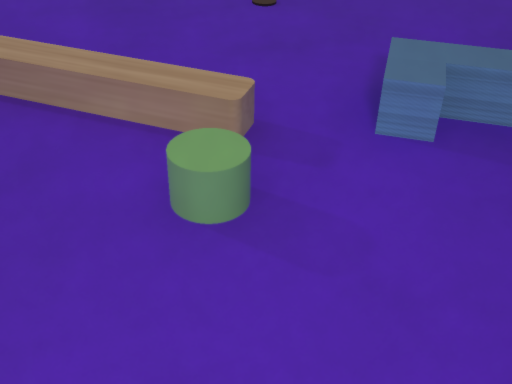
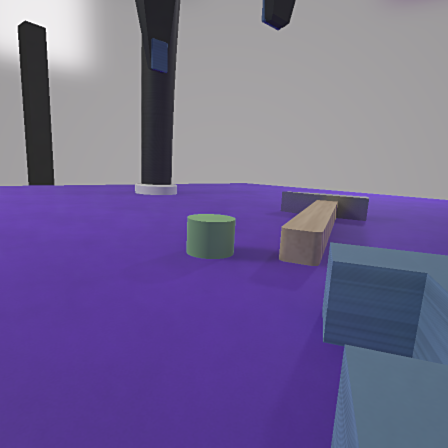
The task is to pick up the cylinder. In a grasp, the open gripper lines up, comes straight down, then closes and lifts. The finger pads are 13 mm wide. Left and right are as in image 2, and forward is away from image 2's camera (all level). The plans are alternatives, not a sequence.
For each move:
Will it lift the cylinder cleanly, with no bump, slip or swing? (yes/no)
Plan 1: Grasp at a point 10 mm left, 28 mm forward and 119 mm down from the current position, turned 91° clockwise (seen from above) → no
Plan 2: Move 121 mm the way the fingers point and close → yes
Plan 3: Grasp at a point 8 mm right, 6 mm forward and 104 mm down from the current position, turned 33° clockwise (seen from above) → no
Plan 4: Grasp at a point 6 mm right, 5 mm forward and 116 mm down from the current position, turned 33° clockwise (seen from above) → yes
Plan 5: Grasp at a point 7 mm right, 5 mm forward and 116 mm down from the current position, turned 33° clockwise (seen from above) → yes
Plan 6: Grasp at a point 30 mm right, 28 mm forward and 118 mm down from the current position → no
